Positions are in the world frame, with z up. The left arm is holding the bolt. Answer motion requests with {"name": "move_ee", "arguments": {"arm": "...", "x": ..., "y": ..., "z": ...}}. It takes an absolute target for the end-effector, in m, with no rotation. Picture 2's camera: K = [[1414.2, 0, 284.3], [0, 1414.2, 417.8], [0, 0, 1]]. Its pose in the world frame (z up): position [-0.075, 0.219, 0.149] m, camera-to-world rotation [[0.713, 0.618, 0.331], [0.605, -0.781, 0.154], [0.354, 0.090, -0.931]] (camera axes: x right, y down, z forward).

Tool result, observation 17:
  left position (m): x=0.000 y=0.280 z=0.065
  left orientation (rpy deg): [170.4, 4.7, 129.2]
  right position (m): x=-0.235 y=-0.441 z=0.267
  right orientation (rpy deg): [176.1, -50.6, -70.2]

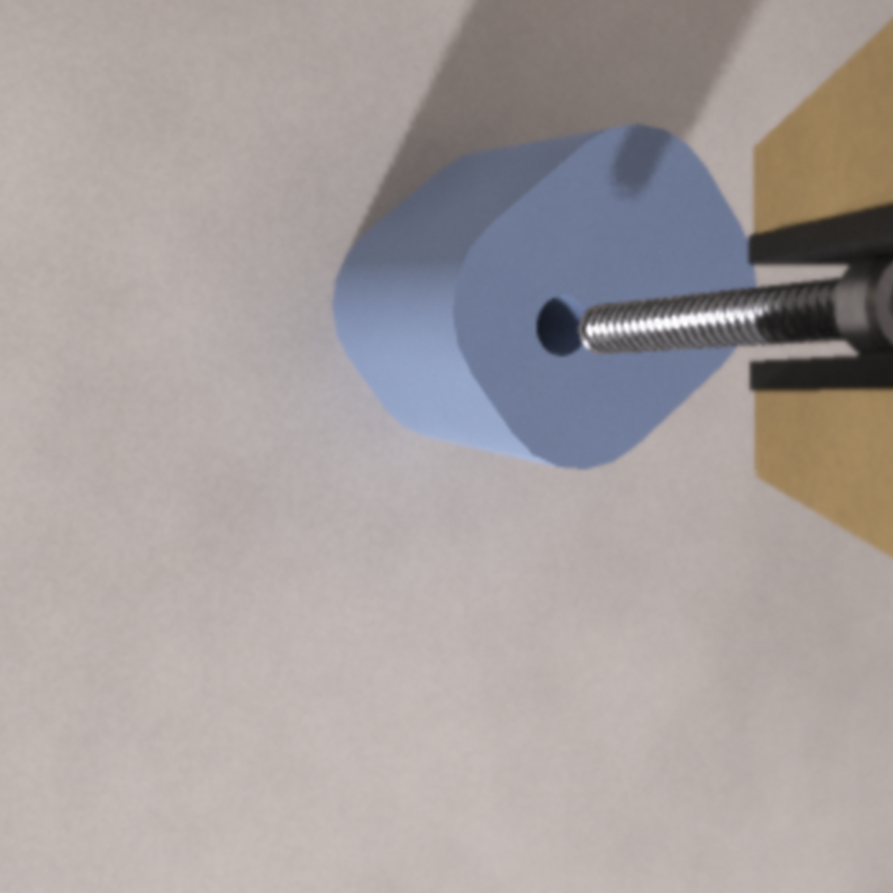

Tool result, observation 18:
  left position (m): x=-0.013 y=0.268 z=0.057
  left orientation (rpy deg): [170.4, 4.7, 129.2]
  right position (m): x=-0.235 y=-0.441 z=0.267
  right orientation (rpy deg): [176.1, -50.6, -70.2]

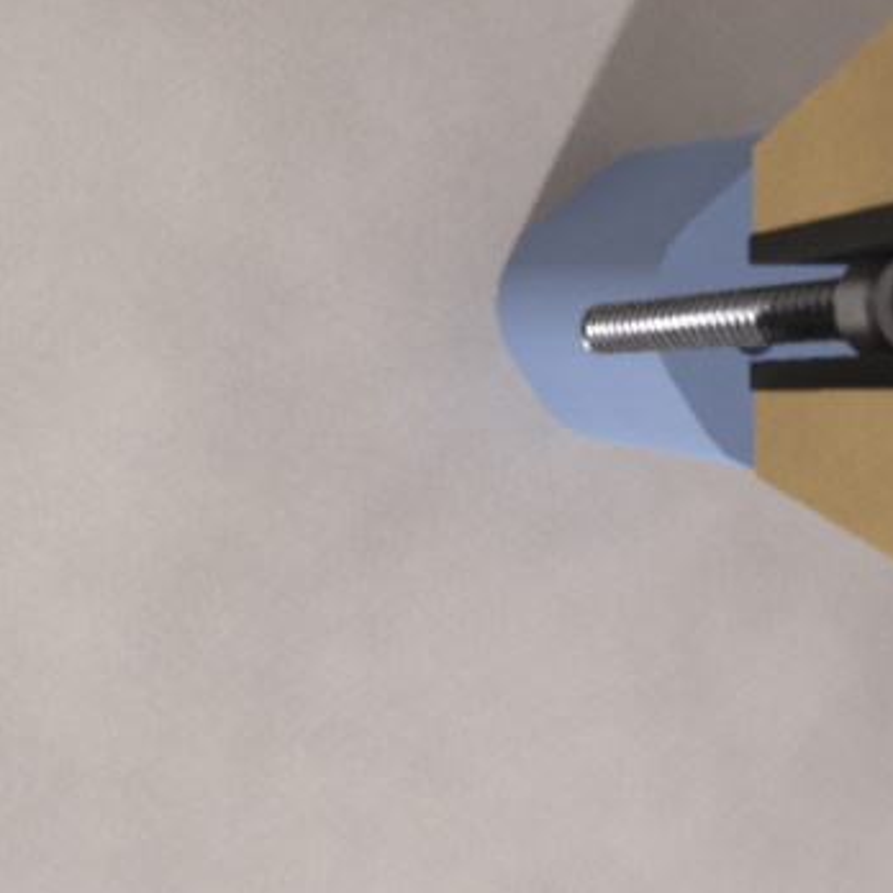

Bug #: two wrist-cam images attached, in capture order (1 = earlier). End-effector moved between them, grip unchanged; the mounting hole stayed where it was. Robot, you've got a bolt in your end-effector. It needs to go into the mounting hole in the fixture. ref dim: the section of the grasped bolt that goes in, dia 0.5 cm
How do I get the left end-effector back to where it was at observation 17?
{"name": "move_ee", "arguments": {"arm": "left", "x": 0.000, "y": 0.280, "z": 0.065}}
